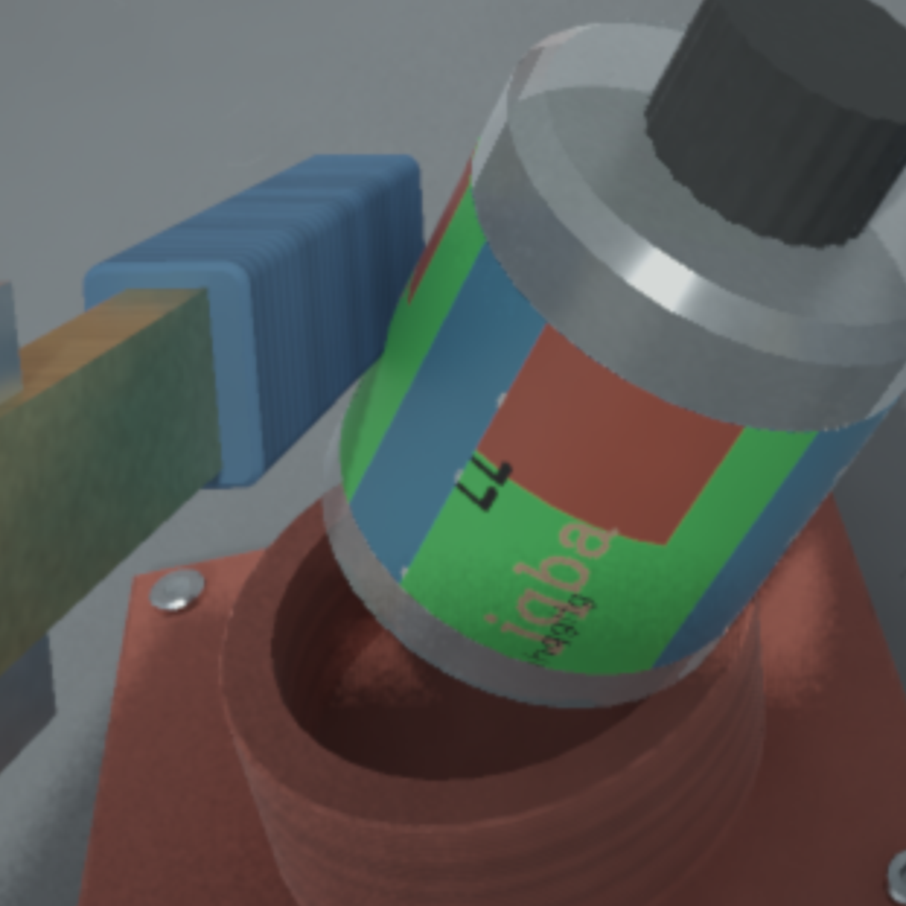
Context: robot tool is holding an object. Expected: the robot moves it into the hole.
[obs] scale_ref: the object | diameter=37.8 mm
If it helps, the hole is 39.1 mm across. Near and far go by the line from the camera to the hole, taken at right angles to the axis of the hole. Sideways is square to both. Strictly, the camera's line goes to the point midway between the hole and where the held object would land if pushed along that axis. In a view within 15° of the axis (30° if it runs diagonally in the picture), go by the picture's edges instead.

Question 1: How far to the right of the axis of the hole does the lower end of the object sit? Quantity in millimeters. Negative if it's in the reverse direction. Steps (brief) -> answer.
Leading end at [534, 528], hole at [496, 592]
Gap along the axis ≈ 10.5 mm
Pushed straight in, it lands at [548, 610]
Its miss has a component of 48.0 px to the right
Scale that way ≈ 11.44 px/mm
Offset = 48.0 / 11.44 = 4.2 mm
=> +4.2

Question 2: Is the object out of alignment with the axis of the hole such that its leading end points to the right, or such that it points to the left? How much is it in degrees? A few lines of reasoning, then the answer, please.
Leading end at [534, 528]
50 mm back along its center line: [798, 97]
If it were straight, that would be at [449, 22]
The difference has a component of 325.2 px to the right
At about 14.07 px/mm, that's 325.2 / 14.07 = 23.1 mm
Its upper end leans asin(23.1 / 50) = 28° that way, so its leading end points to the left
=> Left, 28°

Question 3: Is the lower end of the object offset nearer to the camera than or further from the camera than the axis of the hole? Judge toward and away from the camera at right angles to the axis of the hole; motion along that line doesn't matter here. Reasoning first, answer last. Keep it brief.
Leading end at [534, 528], hole at [496, 592]
Gap along the axis ≈ 10.5 mm
Pushed straight in, it lands at [548, 610]
Its miss has a component of 30.5 px nearer to the camera
Scale that way ≈ 8.21 px/mm
Offset = 30.5 / 8.21 = 3.7 mm
=> Nearer
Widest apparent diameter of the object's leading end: 387 px
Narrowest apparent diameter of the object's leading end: 293 px
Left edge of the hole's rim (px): [271, 650]
